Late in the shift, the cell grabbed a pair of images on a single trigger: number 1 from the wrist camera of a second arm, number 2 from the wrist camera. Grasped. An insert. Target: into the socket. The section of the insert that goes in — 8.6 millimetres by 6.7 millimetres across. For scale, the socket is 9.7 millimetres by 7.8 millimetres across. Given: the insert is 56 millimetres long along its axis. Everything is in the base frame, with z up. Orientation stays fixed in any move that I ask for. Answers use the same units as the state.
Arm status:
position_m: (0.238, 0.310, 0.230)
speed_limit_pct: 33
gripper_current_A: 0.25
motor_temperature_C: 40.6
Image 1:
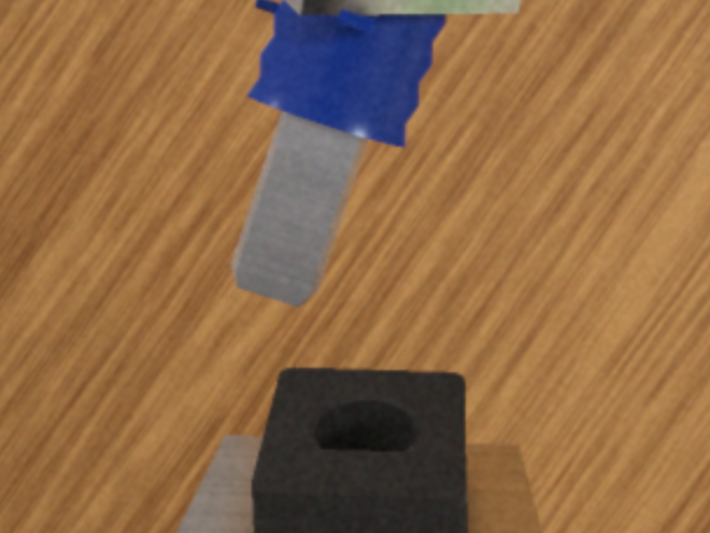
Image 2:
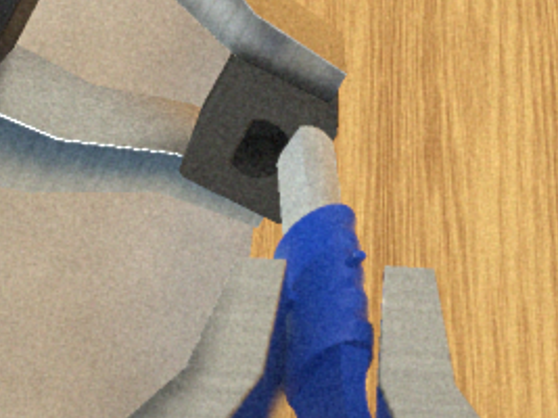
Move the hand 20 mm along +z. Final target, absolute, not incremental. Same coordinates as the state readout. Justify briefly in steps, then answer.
Now at (0.238, 0.310, 0.230)
Move by (0.000, 0.000, 0.020)
x: 0.238 + 0.000 = 0.238
y: 0.310 + 0.000 = 0.310
z: 0.230 + 0.020 = 0.250
Final answer: (0.238, 0.310, 0.250)
